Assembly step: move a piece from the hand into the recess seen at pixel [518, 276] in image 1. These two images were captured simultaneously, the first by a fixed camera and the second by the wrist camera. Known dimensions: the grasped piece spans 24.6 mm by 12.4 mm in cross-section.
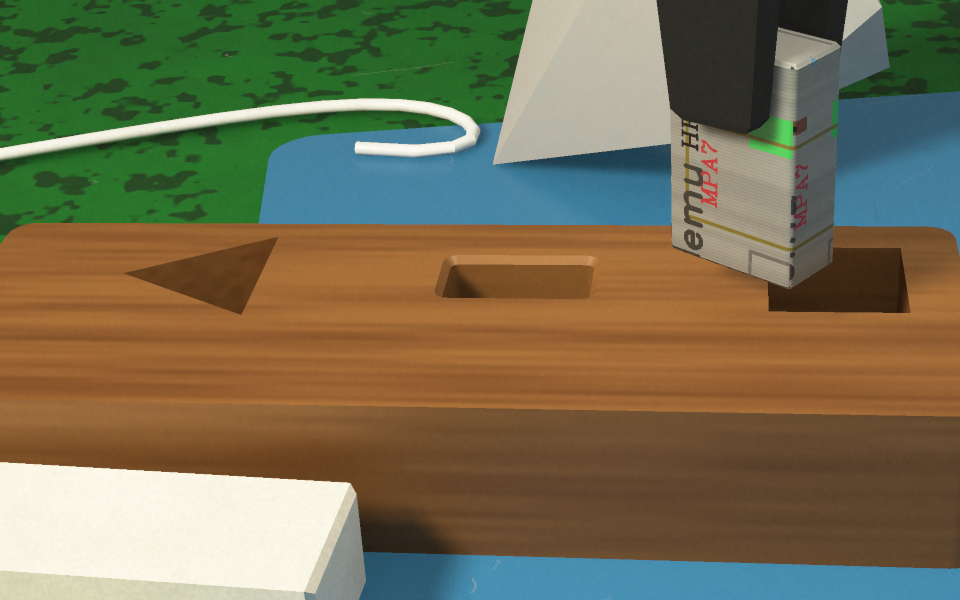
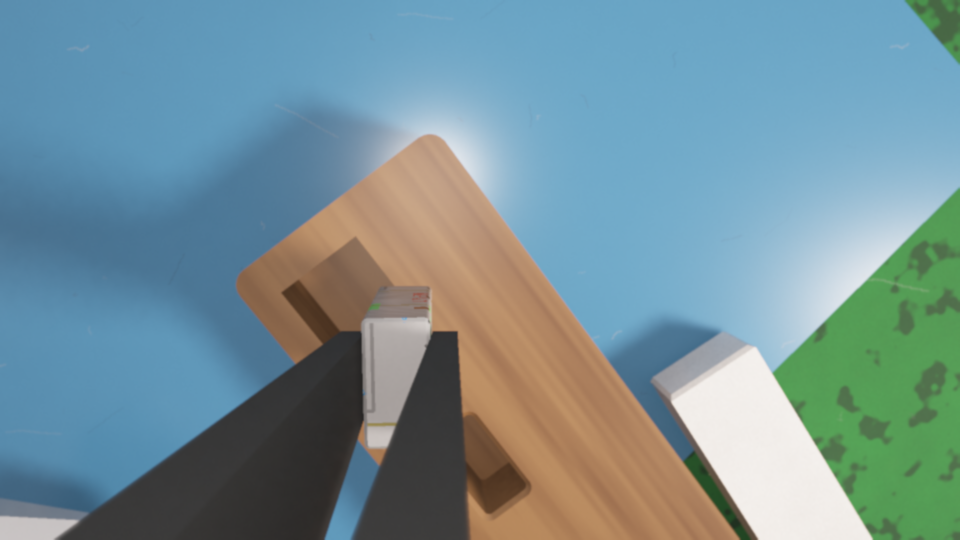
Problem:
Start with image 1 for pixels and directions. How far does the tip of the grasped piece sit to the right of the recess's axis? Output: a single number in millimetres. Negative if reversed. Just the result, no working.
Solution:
39.4
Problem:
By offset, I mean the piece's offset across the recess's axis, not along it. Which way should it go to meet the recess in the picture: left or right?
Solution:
Left
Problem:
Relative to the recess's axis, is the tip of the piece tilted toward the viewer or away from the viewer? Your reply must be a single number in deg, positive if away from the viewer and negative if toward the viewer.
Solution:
0
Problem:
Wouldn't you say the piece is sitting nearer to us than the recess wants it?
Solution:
Yes
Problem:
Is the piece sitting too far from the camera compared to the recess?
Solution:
No
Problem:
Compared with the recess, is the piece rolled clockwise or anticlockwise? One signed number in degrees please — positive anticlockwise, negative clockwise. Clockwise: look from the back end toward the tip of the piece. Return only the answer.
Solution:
-37
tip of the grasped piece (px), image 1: [751, 256]
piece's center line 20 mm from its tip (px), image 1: [752, 145]
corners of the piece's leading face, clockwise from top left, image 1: [674, 248], [715, 225], [829, 263], [789, 289]
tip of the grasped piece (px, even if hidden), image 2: [405, 336]
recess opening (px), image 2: [479, 467]
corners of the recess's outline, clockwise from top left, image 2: [428, 444], [470, 414], [529, 488], [488, 518]
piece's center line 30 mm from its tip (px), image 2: [399, 371]
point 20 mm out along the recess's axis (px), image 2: [484, 503]
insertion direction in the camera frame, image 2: [-0.07, -0.13, 0.99]
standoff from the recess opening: 8.1 mm
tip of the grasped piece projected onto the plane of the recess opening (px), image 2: [407, 329]
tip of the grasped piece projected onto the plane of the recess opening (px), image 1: [750, 299]
